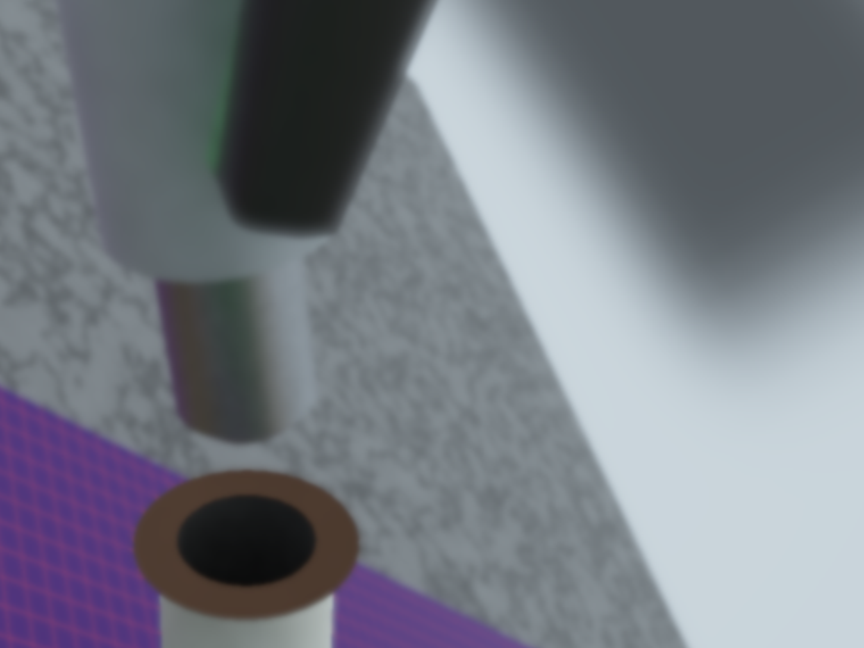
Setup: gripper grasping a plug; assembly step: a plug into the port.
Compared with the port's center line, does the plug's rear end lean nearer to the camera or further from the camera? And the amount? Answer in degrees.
nearer, 1.3°

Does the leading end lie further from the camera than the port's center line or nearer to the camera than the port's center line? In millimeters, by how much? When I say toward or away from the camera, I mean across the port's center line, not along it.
nearer, 1 mm

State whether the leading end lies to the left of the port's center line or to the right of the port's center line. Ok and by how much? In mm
0 mm

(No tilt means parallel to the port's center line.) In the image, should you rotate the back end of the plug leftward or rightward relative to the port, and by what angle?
Rightward, 6.7°

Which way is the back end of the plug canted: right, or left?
It's canted left.

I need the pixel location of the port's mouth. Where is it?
(246, 539)

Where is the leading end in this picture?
(248, 413)

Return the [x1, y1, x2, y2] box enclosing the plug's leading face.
[199, 384, 298, 444]

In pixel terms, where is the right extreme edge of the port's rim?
(316, 538)

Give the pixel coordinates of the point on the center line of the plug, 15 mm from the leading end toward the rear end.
(219, 204)

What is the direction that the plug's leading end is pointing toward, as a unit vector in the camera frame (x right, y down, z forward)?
[0.11, 0.89, 0.44]

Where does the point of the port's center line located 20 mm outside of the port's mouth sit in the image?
(246, 280)

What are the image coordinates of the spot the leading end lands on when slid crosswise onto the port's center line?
(246, 401)

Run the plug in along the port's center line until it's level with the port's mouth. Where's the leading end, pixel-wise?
(248, 552)
